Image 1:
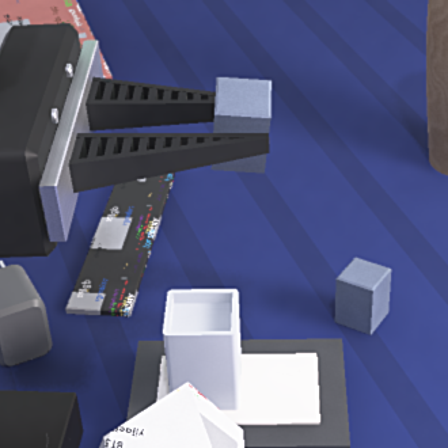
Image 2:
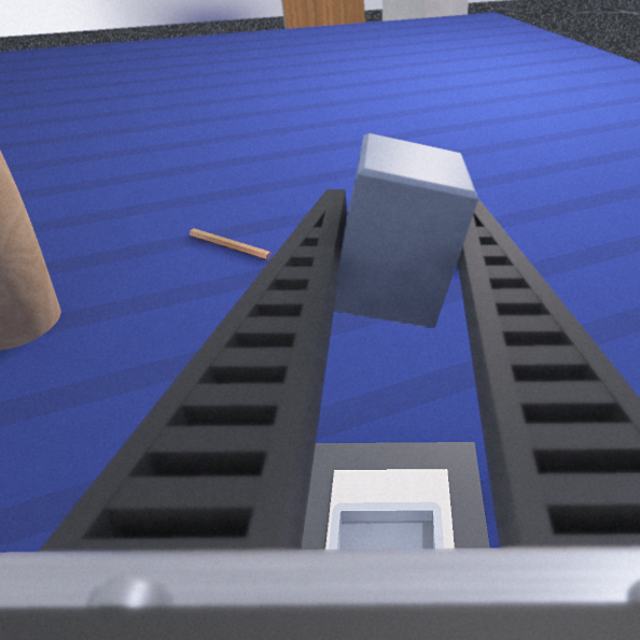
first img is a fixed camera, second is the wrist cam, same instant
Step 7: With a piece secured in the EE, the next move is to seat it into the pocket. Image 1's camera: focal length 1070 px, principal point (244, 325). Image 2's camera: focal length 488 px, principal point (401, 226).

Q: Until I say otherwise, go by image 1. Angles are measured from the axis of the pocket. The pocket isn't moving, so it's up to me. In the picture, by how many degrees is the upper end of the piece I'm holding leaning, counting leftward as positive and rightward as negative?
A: -5°
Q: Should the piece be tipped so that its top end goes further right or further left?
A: left
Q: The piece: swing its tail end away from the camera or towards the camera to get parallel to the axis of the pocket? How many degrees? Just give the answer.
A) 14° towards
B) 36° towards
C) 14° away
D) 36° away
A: C
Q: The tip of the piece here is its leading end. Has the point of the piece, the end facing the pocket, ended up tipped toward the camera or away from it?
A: Away from it
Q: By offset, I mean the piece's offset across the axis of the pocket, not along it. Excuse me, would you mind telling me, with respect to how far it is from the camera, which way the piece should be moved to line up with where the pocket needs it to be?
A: Farther from the camera
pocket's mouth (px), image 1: (201, 311)
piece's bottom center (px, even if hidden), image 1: (238, 154)
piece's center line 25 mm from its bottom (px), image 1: (242, 103)
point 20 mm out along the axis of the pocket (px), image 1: (198, 273)
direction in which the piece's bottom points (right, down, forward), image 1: [-0.07, 0.60, 0.80]
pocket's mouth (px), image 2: (385, 563)
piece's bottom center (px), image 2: (382, 291)
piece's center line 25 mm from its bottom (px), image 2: (412, 179)
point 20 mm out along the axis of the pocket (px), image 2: (384, 525)
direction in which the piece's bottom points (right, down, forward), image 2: [-0.23, 0.86, 0.46]
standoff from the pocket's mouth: 76.2 mm
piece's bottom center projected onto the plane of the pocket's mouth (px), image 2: (388, 490)
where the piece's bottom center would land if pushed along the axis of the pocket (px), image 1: (245, 311)
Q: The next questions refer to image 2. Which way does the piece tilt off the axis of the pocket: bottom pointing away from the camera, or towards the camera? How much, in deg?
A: towards, 5°
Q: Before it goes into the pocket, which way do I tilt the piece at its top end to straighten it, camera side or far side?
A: Camera side
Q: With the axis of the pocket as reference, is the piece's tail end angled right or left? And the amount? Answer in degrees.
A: right, 13°
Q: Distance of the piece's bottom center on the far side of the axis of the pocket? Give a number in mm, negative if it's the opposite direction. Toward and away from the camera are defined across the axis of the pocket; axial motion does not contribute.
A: 18.5
